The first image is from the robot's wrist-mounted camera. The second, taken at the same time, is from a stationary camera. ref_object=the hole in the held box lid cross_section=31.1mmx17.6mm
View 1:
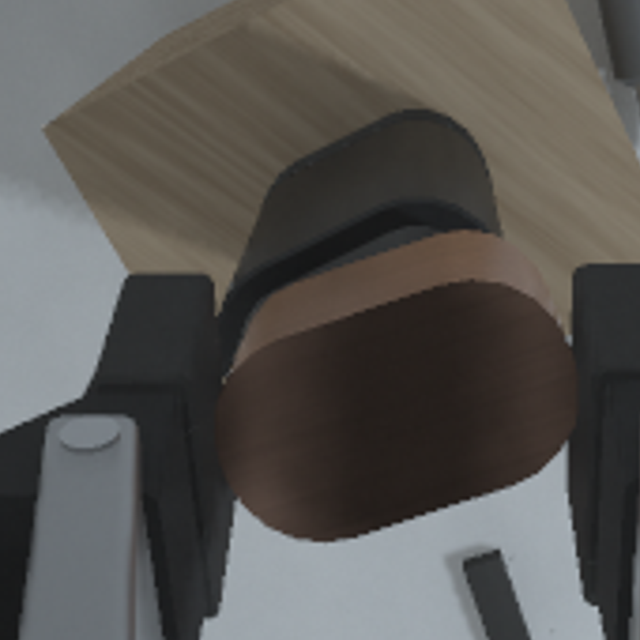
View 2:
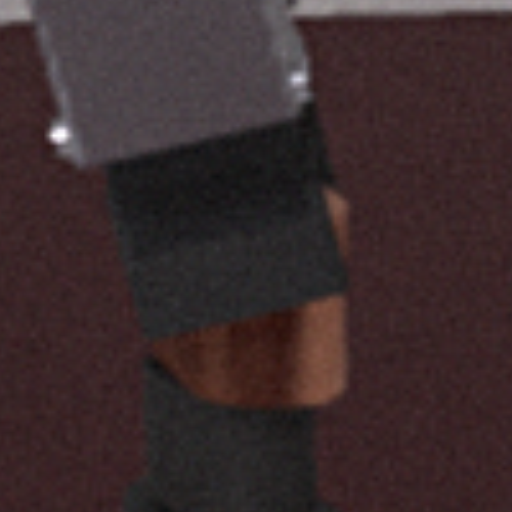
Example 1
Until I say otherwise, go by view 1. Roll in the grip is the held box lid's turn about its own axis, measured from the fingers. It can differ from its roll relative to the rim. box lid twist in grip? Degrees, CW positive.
-18°
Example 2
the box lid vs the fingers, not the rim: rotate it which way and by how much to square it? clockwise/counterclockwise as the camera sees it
clockwise, 18°
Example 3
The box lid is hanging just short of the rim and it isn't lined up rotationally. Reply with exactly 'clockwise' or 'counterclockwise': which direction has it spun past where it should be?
clockwise
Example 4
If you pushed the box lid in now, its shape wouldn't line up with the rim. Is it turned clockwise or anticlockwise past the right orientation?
It's turned clockwise past it.
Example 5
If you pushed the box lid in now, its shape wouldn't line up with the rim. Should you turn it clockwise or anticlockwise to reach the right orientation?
Turn it anticlockwise.
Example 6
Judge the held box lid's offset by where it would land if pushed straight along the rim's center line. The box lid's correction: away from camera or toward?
Away from the camera.
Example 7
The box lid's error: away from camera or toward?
Toward the camera.
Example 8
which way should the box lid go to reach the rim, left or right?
left
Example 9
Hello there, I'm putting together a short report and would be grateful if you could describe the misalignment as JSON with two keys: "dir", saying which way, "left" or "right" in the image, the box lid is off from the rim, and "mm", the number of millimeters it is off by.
{"dir": "right", "mm": 4.1}
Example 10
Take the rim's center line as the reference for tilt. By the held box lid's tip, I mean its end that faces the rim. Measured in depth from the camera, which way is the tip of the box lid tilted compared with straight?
Away from the camera
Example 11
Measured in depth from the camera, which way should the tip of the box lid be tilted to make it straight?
Toward the camera
